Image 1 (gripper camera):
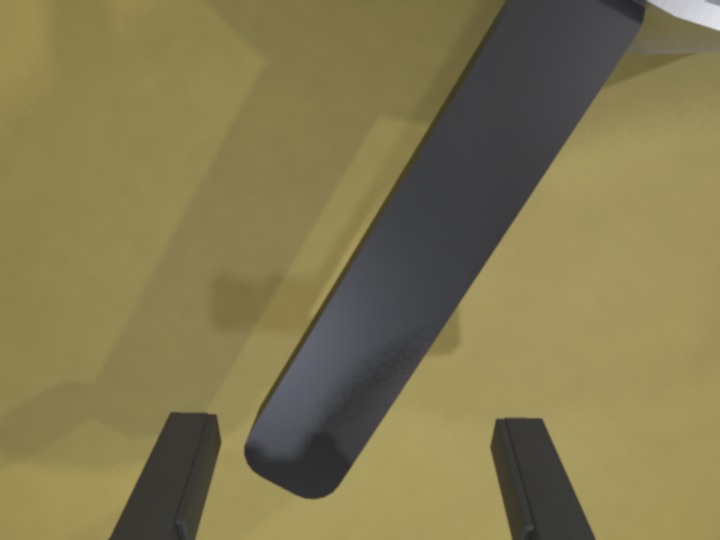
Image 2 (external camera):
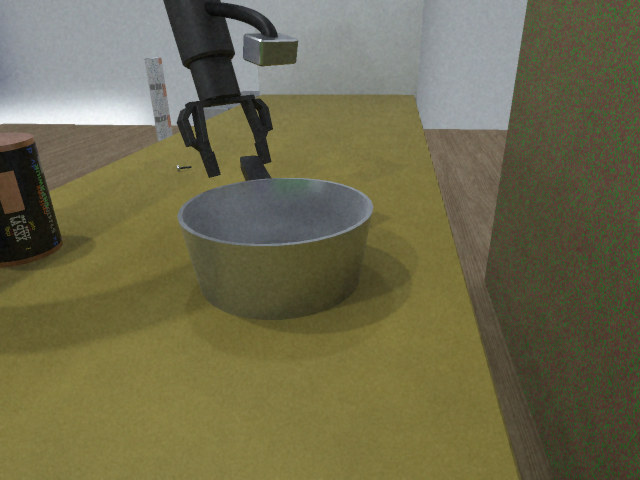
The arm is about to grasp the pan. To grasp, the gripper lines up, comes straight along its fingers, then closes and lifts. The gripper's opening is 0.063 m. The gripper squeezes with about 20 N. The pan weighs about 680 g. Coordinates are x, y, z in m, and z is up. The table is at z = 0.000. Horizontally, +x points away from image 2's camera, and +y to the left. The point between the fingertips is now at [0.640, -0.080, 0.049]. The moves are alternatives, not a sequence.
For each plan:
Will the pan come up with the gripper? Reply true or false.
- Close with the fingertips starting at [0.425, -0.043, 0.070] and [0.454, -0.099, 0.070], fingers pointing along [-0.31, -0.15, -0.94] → false
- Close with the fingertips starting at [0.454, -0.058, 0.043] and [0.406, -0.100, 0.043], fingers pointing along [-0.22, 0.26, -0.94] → false
